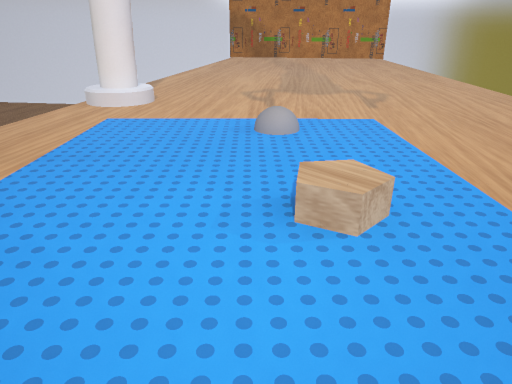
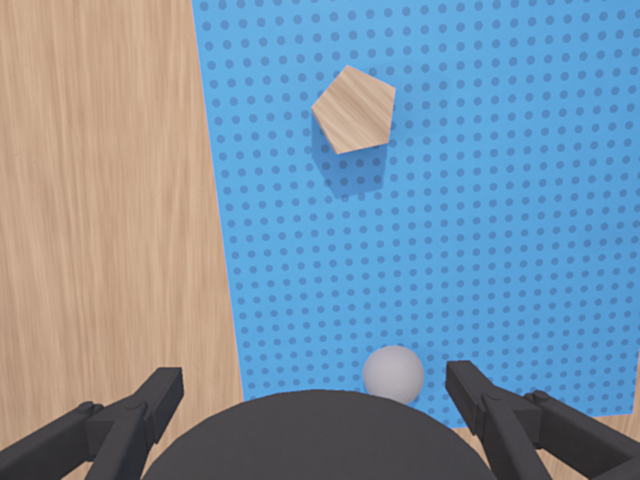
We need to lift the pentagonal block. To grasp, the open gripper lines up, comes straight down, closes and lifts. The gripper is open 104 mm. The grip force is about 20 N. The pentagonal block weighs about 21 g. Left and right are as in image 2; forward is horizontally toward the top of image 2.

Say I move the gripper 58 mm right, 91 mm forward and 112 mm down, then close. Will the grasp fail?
Yes.

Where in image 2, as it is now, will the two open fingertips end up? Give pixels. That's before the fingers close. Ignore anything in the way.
(323, 150) and (485, 148)

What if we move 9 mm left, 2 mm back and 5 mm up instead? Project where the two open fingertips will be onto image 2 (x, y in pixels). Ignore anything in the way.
(156, 391) and (427, 385)

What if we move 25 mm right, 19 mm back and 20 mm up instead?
(240, 460) and (529, 452)
